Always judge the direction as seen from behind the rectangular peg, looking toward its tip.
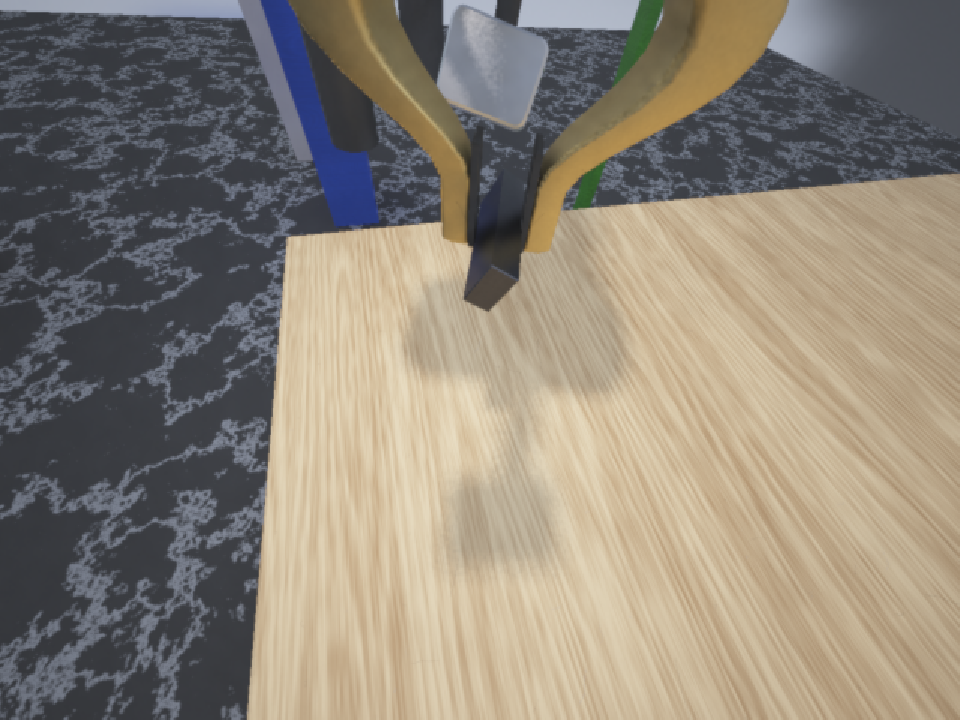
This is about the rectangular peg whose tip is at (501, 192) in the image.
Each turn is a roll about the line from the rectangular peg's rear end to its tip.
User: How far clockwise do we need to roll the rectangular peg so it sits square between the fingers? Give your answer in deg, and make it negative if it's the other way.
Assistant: -26.9
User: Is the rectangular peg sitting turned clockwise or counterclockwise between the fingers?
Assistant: clockwise
